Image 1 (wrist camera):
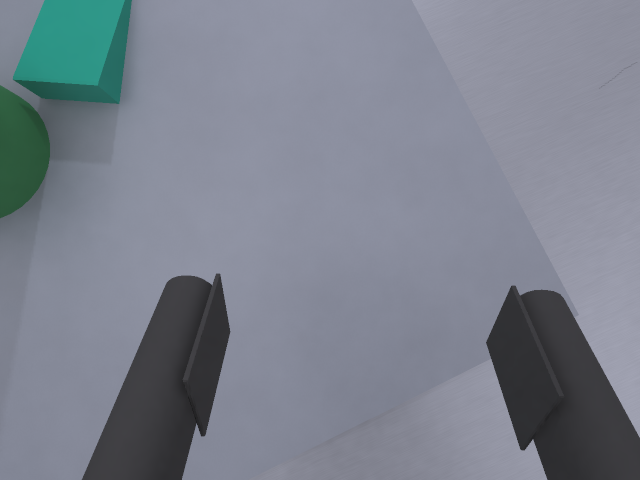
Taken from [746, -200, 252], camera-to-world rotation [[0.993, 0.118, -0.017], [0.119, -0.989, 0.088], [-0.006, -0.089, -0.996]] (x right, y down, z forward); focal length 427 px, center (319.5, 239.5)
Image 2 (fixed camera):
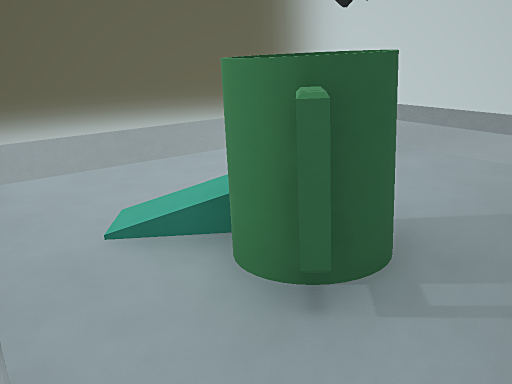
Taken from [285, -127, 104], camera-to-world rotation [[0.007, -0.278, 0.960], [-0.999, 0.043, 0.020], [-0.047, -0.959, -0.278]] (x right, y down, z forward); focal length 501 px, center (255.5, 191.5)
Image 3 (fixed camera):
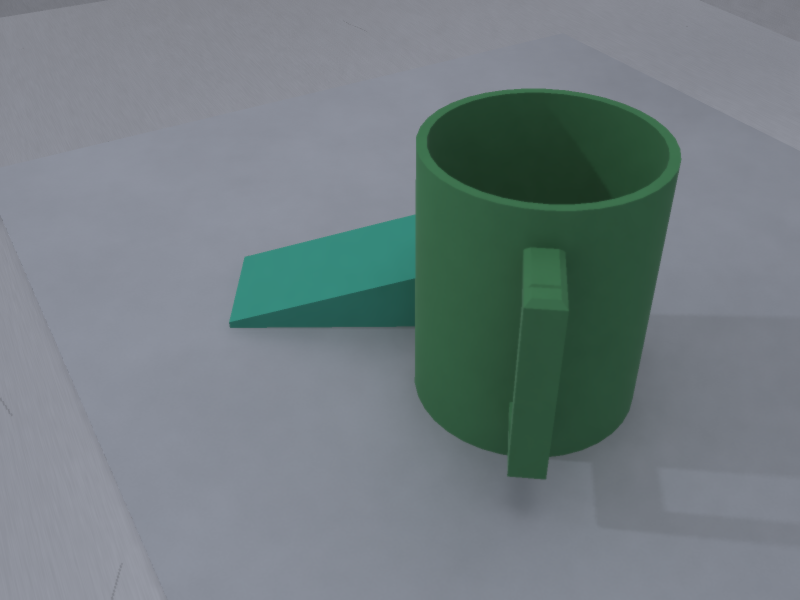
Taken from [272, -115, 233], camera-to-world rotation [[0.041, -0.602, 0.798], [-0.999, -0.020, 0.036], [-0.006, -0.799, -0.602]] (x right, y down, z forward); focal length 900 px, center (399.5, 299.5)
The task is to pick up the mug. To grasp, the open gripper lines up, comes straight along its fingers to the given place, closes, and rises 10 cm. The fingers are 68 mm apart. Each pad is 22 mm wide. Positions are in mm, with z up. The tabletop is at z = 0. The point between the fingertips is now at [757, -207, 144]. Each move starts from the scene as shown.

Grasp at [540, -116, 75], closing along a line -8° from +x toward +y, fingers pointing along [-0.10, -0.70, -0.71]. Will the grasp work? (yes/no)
no

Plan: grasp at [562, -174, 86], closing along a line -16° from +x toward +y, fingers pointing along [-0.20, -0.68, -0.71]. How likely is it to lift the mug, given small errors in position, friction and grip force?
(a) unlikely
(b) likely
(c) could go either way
b
